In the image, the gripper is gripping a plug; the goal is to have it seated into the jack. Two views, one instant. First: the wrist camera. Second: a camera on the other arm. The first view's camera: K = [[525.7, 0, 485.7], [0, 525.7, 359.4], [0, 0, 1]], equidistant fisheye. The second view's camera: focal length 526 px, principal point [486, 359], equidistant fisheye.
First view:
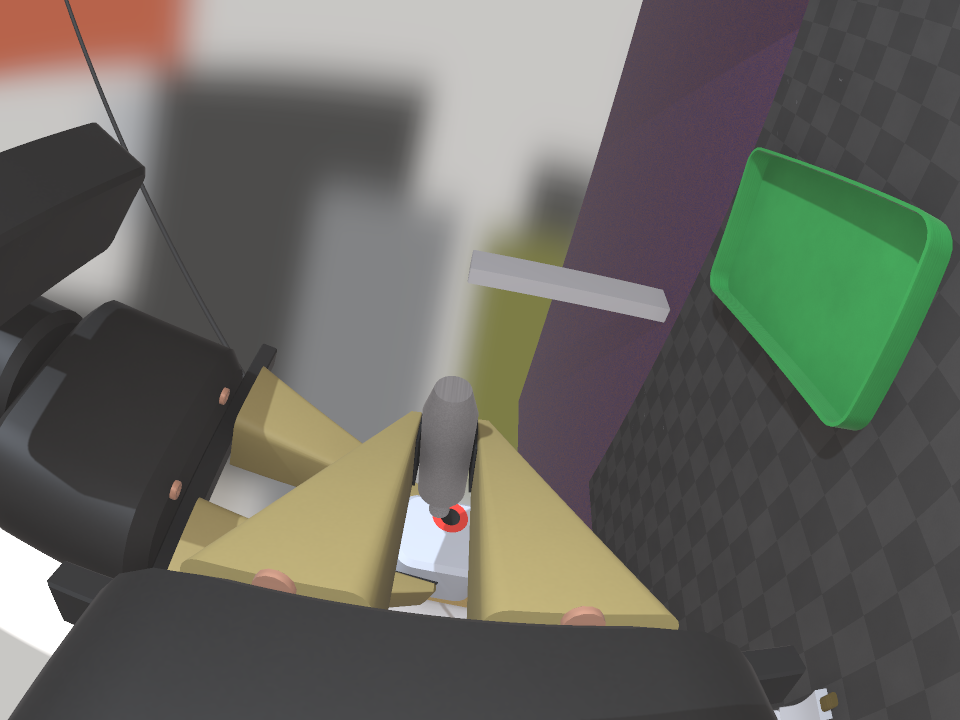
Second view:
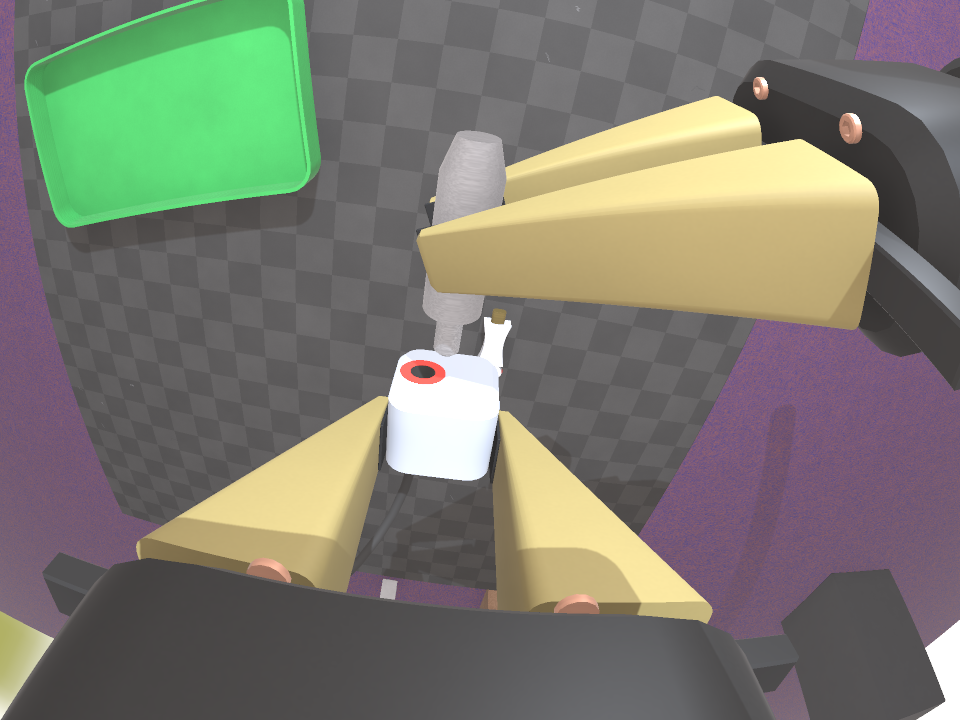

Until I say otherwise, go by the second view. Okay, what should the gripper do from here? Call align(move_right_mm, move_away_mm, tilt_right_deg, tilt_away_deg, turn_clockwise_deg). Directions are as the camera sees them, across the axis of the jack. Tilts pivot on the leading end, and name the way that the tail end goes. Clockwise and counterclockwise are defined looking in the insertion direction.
align(-4.6, 4.9, -1, 8, 0)
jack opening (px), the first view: [450, 516]
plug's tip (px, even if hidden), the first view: [438, 511]
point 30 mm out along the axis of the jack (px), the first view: [476, 454]
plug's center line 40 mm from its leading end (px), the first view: [450, 410]
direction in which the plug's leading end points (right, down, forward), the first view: [-0.13, 0.75, 0.65]
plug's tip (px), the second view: [445, 350]
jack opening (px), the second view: [422, 371]
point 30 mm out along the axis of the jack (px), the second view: [435, 247]
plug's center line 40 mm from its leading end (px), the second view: [473, 171]
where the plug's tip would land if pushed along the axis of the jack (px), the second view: [441, 385]
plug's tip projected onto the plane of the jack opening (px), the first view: [432, 527]
